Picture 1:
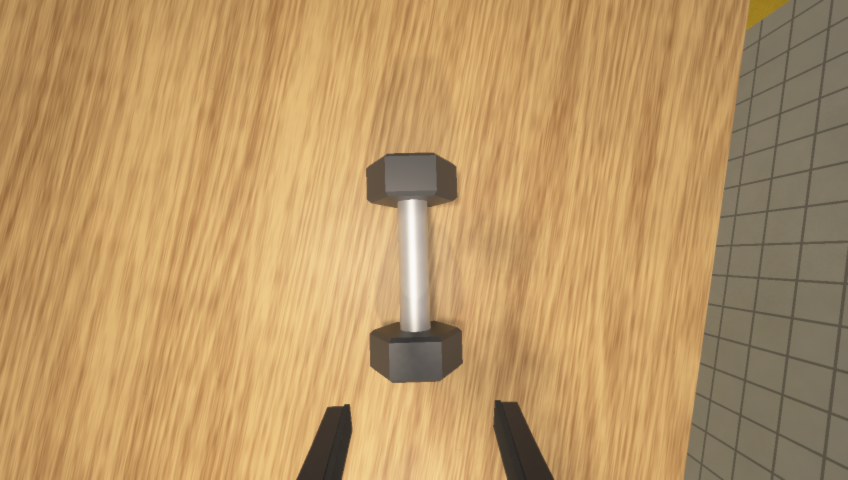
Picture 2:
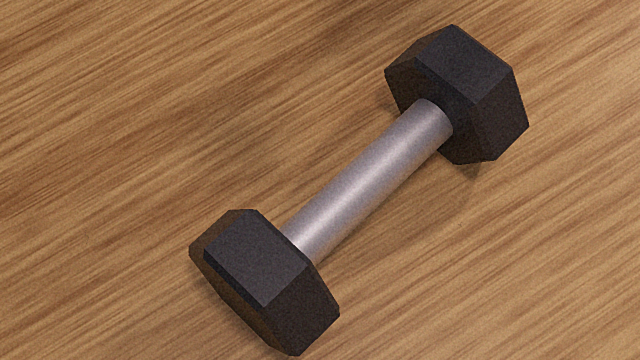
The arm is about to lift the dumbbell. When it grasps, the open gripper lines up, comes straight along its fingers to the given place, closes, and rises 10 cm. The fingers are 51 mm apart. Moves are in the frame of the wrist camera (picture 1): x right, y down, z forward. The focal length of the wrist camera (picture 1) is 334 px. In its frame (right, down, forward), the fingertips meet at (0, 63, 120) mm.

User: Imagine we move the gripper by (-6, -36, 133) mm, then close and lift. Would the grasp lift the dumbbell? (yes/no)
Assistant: no

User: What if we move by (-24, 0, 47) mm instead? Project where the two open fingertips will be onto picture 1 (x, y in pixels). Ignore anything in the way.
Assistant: (324, 366) and (425, 363)

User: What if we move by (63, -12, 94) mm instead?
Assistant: (481, 319) and (561, 317)

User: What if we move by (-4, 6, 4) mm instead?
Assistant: (344, 428) and (481, 424)

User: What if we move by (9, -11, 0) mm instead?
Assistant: (377, 385) and (519, 382)
